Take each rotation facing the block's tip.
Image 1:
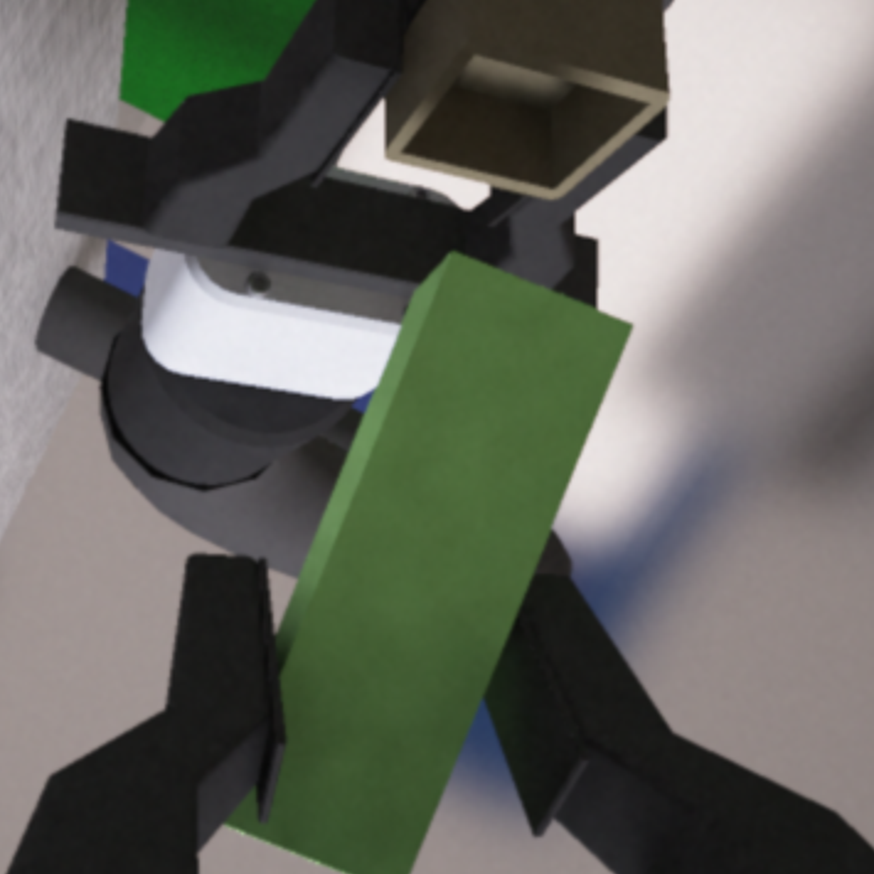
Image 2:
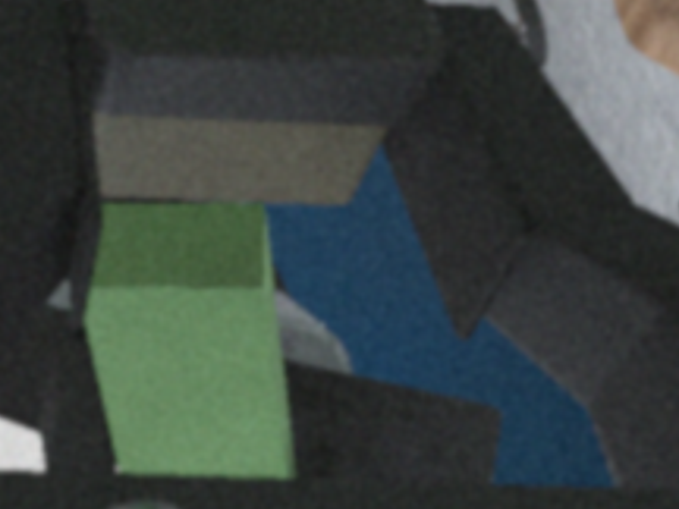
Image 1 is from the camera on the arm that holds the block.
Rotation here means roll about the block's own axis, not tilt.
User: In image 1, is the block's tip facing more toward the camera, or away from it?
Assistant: away
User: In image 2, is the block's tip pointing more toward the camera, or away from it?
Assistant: toward
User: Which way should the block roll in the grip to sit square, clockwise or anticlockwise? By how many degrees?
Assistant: 2° anticlockwise
